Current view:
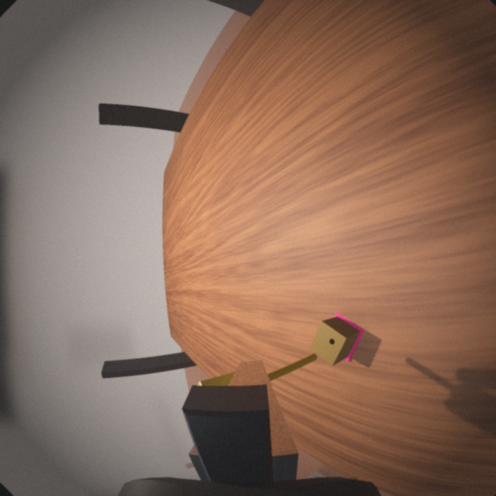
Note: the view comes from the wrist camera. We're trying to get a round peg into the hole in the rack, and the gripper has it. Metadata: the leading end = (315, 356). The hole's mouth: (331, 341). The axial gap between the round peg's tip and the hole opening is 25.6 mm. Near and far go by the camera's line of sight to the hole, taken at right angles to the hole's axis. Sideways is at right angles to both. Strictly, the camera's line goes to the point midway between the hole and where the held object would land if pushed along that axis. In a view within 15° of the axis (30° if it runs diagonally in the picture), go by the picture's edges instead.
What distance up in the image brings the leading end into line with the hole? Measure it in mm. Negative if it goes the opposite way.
4.2
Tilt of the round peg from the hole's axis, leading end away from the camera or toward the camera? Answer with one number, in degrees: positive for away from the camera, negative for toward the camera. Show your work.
If it were straight, the round peg would be seen about 43° from end-on
It's seen about 51° from end-on
Its rear end leans 51 - 43 = 8° away from the camera, so its leading end points toward the camera
=> -8
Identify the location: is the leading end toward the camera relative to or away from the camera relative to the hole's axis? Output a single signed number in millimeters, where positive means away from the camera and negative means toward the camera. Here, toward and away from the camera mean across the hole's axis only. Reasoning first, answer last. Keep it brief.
Leading end at (315, 356), hole at (331, 341)
Gap along the axis ≈ 25.6 mm
Pushed straight in, it lands at (340, 344)
Its miss has a component of 7.0 px toward the camera
Scale that way ≈ 1.25 px/mm
Offset = 7.0 / 1.25 = 5.6 mm
=> -5.6
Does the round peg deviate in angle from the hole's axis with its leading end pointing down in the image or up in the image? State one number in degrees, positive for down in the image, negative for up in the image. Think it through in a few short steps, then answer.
Leading end at (315, 356)
20 mm back along its center line: (286, 369)
If it were straight, that would be at (288, 366)
The difference has a component of 2.2 px down in the image
At about 1.95 px/mm, that's 2.2 / 1.95 = 1.1 mm
Its rear end leans asin(1.1 / 20) = 3° that way, so its leading end points up in the image
=> -3
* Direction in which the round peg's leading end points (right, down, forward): [0.86, -0.06, 0.50]
